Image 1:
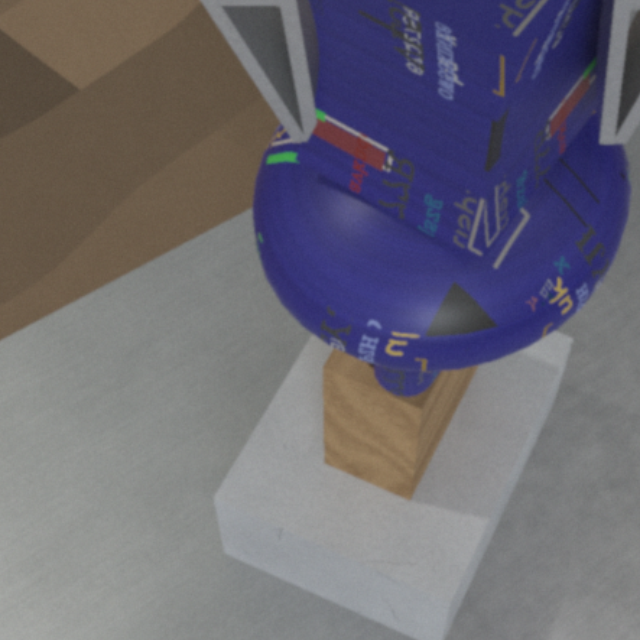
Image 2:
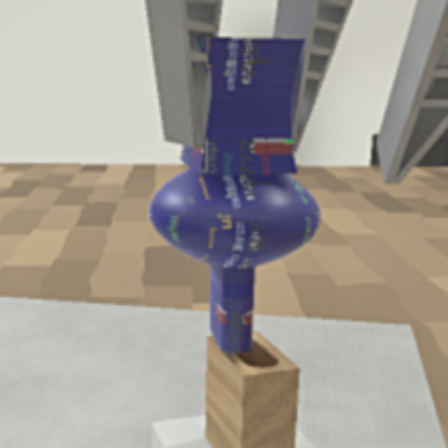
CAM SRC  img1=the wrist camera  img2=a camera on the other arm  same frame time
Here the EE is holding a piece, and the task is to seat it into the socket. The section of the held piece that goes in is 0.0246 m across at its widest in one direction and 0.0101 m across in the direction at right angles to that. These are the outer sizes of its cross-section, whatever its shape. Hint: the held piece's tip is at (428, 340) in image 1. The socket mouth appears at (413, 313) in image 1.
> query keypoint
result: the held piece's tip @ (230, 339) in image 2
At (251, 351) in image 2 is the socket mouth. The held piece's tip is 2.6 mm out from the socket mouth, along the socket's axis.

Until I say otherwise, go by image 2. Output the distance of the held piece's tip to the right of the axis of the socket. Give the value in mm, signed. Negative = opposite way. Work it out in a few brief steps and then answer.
Lower end at (230, 339), socket at (251, 351)
Gap along the axis ≈ 2.6 mm
Pushed straight in, it lands at (230, 347)
Its miss has a component of 21.1 px to the left
Scale that way ≈ 3.19 px/mm
Offset = 21.1 / 3.19 = 6.6 mm
Answer: -6.6
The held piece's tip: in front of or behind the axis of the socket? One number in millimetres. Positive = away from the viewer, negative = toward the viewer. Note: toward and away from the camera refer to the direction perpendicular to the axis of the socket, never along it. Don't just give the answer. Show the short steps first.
Image 2: lower end at (230, 339), socket at (251, 351)
Image 1: lower end at (428, 340), socket at (413, 313)
Let g be the gap along the axis, d the offset away from image 2's camera, and s the offset to the right in image 2
s ≈ -6.6 mm
In image 2 it looks 3.5 mm out along the axis: 0.92 g + 0.38 d + 0.01 s = 3.5
In image 1 it looks -4.3 mm out along the axis: 0.53 g - 0.63 d + 0.57 s = -4.3
Solving: g = 2.6 mm, d = 3.1 mm
Answer: 3.1
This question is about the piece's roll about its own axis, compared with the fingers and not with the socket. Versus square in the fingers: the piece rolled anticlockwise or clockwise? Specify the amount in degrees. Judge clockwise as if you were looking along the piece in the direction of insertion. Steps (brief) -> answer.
Across its lower end, its midline runs from (215, 340) to (245, 338)
Square in the fingers, that would run from (219, 342) to (241, 335)
So it's rolled about 30° clockwise
Answer: Clockwise, 30°
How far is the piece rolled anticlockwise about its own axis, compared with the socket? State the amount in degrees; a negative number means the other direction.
-7
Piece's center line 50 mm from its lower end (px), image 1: (451, 148)
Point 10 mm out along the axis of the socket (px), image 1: (416, 281)
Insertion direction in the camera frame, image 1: [-0.13, 0.50, 0.86]
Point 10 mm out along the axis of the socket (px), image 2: (252, 321)
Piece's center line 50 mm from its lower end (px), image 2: (234, 180)
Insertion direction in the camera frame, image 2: [-0.02, 0.95, 0.32]
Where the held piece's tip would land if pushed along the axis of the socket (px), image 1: (427, 348)
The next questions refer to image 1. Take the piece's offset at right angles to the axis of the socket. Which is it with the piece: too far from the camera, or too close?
Too close to the camera, 6.7 mm.
